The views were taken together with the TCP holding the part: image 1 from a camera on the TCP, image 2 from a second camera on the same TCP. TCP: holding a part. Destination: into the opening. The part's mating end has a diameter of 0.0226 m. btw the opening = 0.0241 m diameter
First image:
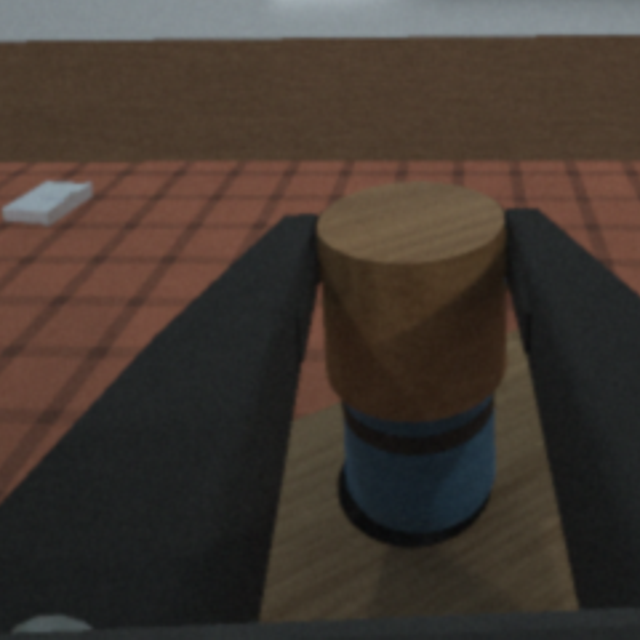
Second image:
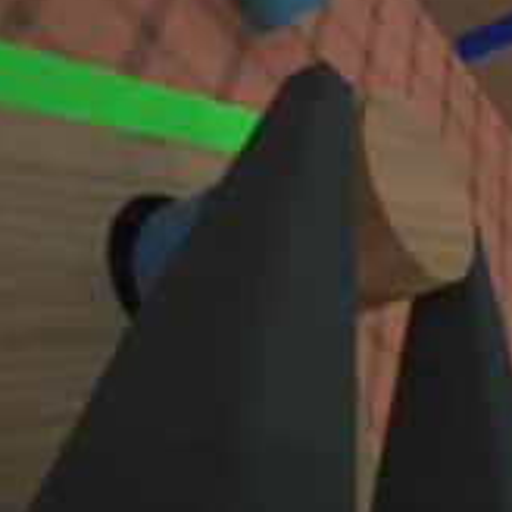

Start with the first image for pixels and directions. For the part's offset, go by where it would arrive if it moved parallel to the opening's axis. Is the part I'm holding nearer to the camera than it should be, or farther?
It's nearer than it should be.
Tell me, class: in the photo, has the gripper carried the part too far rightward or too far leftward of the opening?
It has carried it too far rightward.
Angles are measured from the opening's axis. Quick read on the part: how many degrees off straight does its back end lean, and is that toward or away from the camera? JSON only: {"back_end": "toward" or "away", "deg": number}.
{"back_end": "away", "deg": 2}
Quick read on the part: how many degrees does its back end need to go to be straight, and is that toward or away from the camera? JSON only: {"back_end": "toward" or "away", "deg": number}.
{"back_end": "toward", "deg": 2}
